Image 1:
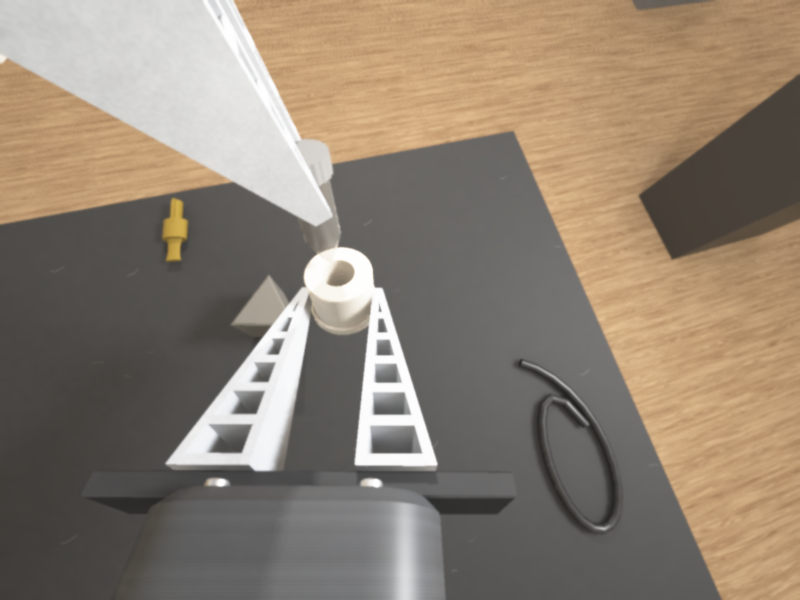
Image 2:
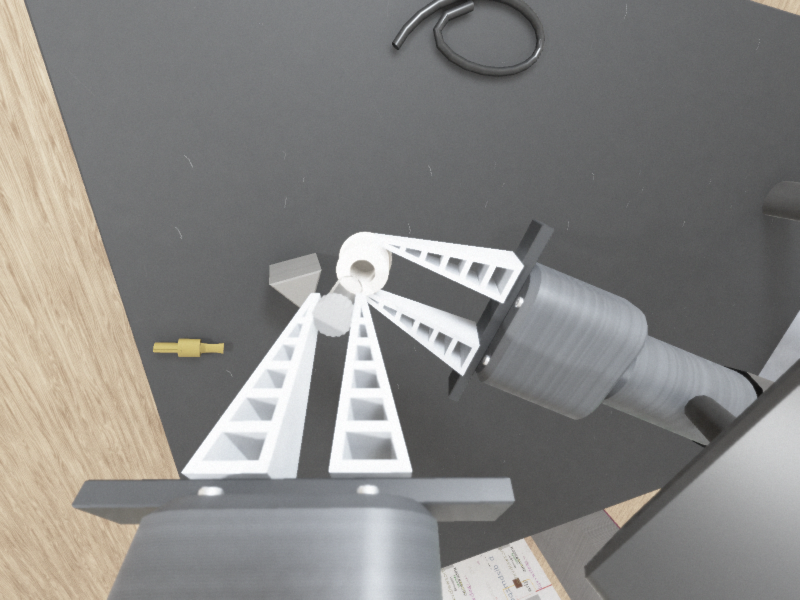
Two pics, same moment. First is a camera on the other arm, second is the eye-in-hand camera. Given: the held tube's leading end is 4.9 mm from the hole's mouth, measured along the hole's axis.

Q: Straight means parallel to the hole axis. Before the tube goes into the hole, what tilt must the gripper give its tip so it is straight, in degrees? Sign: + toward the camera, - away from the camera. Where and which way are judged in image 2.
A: -2°

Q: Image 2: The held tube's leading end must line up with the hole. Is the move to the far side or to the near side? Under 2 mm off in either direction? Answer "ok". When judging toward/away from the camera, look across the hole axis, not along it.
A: near side

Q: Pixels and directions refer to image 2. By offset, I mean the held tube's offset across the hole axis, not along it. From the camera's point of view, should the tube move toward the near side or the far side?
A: Toward the near side.

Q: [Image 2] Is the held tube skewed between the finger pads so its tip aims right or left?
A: right

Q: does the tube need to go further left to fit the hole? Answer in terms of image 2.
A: no

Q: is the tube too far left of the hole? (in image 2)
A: yes

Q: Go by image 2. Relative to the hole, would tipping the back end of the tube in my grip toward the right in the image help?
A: Yes

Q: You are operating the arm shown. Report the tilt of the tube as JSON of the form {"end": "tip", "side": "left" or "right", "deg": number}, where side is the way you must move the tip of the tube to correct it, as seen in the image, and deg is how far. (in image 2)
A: {"end": "tip", "side": "left", "deg": 6}
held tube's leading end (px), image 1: (328, 259)
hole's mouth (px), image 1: (338, 272)
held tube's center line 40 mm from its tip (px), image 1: (301, 154)
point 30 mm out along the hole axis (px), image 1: (324, 211)
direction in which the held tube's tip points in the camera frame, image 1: [0.02, 0.62, 0.78]
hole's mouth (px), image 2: (362, 272)
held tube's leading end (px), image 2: (354, 279)
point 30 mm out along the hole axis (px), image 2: (356, 297)
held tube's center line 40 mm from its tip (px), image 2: (331, 318)
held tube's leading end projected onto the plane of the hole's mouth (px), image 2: (355, 275)
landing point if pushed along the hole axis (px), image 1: (331, 267)

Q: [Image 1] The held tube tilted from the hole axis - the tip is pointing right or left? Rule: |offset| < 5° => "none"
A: none

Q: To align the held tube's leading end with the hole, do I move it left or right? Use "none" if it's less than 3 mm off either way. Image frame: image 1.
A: none
